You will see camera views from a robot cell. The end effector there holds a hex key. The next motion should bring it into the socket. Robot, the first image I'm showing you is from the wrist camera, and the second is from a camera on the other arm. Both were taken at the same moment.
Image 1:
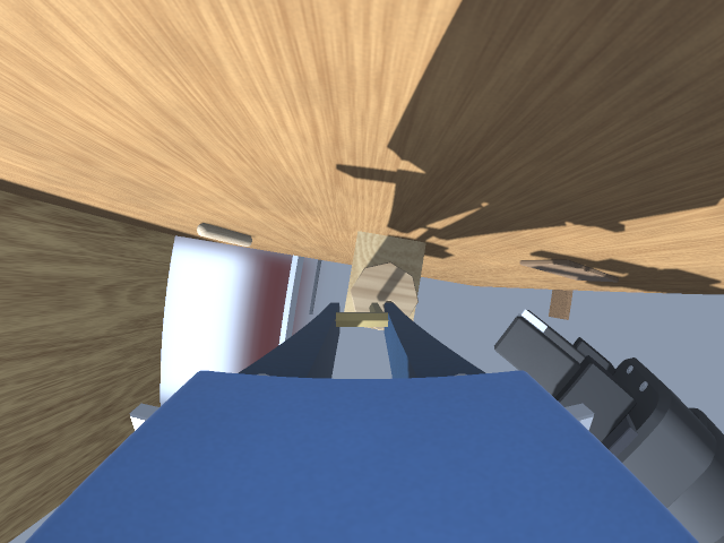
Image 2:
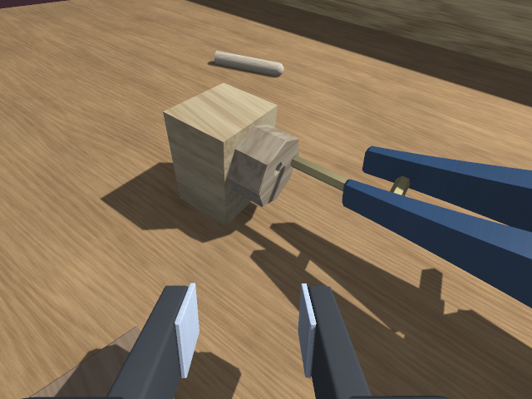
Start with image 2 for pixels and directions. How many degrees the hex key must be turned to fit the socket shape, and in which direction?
10° clockwise
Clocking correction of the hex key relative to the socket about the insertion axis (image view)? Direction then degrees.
CW 10 deg
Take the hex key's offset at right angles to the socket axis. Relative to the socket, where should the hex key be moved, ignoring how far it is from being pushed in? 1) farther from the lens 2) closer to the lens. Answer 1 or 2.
2
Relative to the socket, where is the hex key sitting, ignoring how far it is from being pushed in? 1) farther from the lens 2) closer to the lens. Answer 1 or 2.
1
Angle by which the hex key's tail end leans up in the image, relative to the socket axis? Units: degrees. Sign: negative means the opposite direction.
0
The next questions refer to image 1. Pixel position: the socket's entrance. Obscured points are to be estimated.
(389, 306)
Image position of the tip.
(374, 307)
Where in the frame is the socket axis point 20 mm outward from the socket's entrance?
(392, 309)
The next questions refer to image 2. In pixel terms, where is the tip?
(293, 160)
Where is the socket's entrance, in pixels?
(278, 169)
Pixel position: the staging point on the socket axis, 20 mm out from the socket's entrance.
(312, 186)
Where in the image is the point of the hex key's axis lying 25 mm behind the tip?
(337, 181)
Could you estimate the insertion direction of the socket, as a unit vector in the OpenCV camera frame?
[-0.83, -0.46, 0.32]
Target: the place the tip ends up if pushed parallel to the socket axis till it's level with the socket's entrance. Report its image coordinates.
(287, 158)
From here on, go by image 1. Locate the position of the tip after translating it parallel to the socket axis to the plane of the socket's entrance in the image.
(374, 307)
